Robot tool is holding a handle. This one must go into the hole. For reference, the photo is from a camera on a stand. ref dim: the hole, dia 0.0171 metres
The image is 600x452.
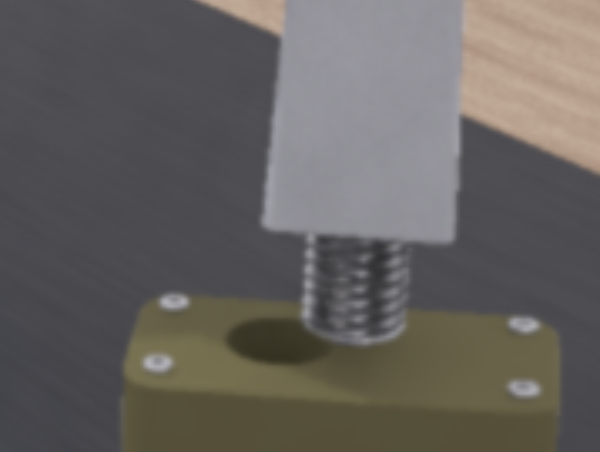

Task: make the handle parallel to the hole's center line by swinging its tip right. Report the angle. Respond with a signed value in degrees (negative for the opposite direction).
1

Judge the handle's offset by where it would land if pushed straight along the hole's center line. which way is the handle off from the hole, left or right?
right

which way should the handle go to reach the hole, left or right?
left

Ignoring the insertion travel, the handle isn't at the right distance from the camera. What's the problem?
It's too close to the camera.

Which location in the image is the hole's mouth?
(279, 340)

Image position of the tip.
(353, 325)

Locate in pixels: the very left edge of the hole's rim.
(225, 338)

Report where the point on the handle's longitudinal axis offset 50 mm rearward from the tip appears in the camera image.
(374, 22)

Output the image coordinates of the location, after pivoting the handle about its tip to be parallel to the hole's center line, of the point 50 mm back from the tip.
(367, 21)

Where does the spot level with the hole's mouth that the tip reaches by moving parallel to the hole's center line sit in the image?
(352, 354)
